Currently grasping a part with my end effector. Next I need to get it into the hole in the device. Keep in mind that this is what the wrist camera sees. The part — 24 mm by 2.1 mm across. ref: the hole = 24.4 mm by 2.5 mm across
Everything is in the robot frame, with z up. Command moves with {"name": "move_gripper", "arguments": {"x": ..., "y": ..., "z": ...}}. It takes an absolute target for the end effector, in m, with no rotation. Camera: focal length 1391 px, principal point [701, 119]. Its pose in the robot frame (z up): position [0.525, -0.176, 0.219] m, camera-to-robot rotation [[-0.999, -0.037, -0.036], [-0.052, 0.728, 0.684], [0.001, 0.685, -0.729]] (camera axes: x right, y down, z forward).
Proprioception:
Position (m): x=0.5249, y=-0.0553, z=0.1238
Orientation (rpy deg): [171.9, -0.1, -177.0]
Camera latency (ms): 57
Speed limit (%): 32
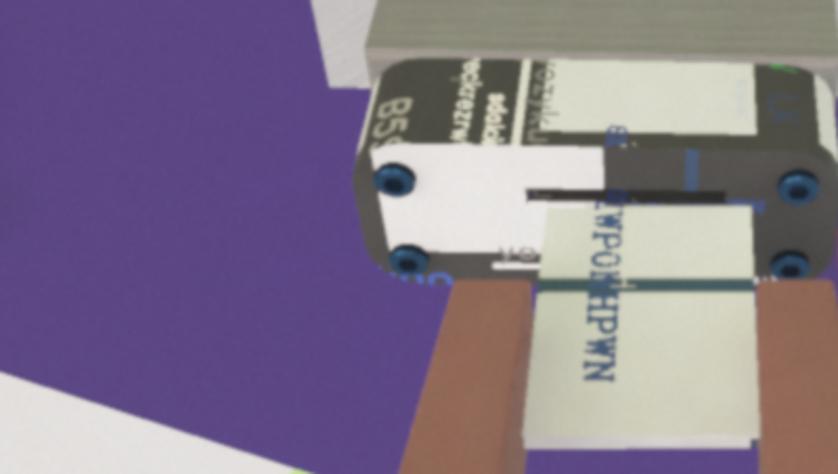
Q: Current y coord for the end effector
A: -0.0553
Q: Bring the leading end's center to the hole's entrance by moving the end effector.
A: {"name": "move_gripper", "arguments": {"x": 0.5277, "y": -0.0511, "z": 0.1177}}
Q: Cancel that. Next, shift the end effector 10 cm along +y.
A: {"name": "move_gripper", "arguments": {"x": 0.5249, "y": 0.0447, "z": 0.1238}}
